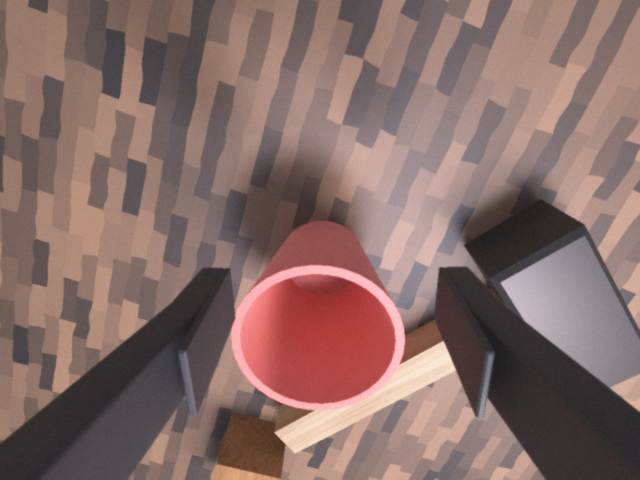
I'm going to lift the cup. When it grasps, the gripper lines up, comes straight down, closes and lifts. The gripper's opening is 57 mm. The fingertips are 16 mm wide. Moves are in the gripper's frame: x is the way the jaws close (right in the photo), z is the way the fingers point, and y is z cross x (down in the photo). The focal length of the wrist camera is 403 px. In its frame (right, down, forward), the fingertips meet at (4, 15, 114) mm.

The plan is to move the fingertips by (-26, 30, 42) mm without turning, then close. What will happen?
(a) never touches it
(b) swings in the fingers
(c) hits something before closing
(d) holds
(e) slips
d

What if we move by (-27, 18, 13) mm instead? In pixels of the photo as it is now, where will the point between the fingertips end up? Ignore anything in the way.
(251, 321)

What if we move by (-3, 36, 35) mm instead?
(327, 328)

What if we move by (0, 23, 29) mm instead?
(333, 310)

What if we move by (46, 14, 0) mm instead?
(493, 335)
